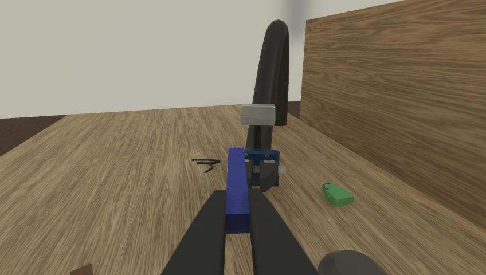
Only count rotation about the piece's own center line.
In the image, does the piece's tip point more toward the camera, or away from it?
Away
